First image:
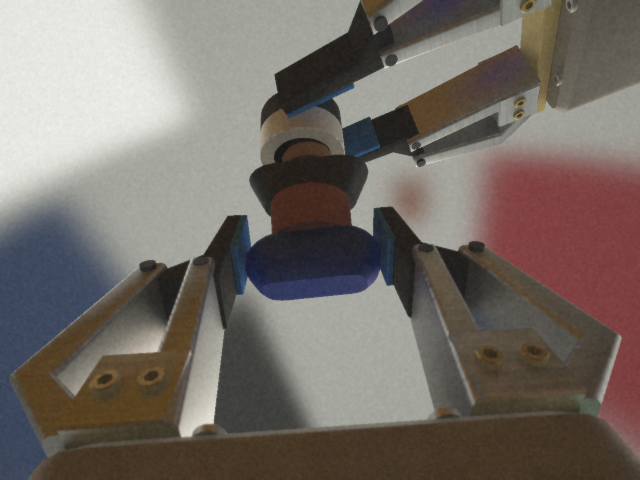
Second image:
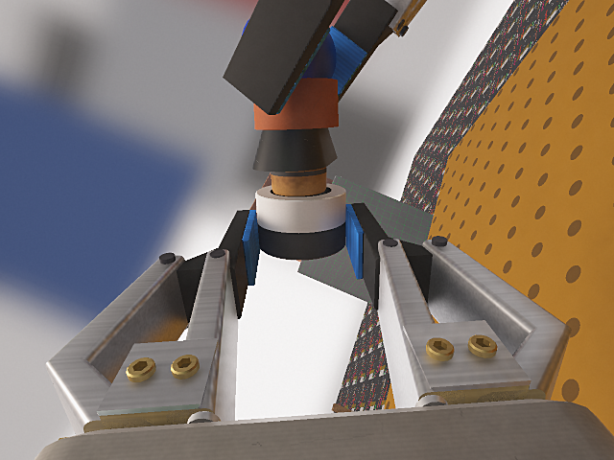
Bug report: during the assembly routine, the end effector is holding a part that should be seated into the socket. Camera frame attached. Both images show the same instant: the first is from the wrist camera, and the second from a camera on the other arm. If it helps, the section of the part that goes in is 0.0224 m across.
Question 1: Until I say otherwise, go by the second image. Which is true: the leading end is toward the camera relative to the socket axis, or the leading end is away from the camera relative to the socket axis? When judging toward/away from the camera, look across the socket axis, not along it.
toward

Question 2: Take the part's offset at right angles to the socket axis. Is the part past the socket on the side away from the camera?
No

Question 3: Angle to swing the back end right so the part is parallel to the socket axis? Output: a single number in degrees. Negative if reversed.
1

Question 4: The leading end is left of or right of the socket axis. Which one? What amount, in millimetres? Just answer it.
left, 1 mm

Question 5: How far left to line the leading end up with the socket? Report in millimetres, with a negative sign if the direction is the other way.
-1
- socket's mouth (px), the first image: (302, 158)
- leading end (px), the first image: (307, 158)
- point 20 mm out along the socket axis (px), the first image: (304, 195)
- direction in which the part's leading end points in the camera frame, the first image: [-0.06, -0.89, 0.46]
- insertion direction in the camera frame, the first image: [-0.06, -0.88, 0.47]
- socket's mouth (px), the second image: (300, 190)
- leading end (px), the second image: (299, 190)
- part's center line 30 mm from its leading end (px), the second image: (296, 114)
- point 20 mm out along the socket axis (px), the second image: (299, 140)
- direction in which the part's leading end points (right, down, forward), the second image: [0.03, 0.95, 0.30]
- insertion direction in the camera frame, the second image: [0.02, 0.95, 0.30]
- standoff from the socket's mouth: 0 mm
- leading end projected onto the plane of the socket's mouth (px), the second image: (299, 191)
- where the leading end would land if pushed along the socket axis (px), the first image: (307, 157)
